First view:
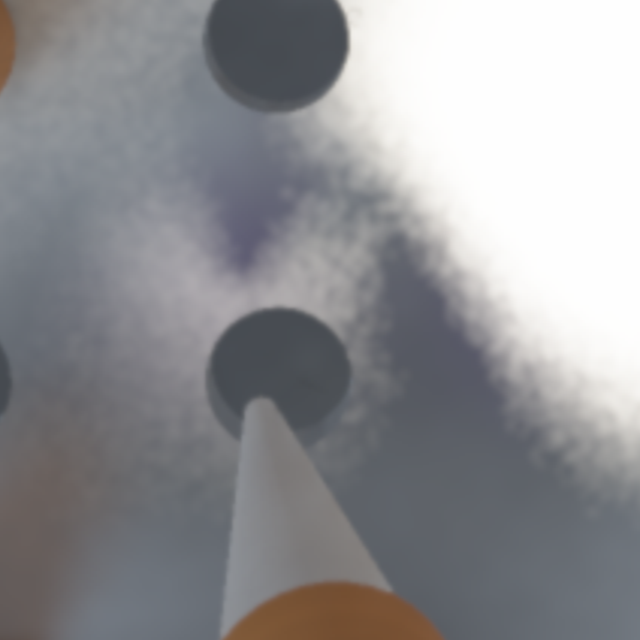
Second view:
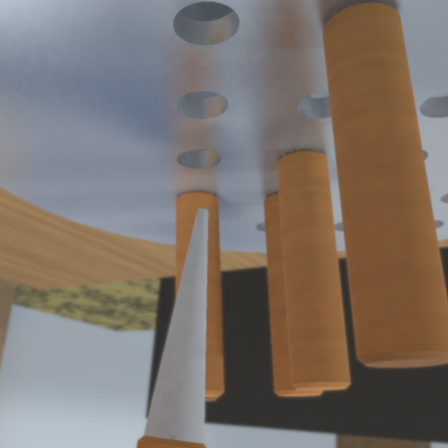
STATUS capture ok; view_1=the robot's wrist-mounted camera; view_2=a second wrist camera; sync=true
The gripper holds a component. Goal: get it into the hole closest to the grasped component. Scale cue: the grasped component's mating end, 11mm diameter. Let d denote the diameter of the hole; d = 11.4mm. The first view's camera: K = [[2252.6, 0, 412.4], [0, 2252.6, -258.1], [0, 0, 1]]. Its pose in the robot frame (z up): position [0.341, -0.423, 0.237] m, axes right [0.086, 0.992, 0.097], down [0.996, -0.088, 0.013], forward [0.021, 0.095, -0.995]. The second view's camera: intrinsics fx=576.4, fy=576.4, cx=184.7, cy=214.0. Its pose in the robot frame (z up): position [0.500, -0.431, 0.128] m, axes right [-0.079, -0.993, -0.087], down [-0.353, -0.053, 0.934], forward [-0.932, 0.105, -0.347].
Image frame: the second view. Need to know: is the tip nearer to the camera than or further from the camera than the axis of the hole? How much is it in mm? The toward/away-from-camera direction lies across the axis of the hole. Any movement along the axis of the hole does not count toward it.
4.3 mm further
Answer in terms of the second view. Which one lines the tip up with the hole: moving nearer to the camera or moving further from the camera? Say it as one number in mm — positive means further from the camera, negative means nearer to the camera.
-4.3
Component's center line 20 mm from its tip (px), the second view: (190, 304)
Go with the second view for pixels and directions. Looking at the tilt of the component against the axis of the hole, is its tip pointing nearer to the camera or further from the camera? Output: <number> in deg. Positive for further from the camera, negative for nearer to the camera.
1
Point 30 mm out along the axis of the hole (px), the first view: (252, 518)
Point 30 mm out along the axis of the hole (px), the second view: (204, 239)
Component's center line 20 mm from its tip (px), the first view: (285, 520)
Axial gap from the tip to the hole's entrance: 22.3 mm
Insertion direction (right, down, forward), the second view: [-0.01, -0.94, 0.35]
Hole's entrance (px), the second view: (201, 105)
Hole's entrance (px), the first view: (278, 380)
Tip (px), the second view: (202, 210)
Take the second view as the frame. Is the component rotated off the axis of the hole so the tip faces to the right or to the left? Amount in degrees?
8° right
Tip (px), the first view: (260, 413)
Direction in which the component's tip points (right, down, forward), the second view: [0.13, -0.93, 0.35]
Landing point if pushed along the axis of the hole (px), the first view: (279, 324)
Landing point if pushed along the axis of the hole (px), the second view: (201, 115)
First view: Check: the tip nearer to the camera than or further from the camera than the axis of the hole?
Nearer
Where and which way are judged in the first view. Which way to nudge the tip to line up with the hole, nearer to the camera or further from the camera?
Further
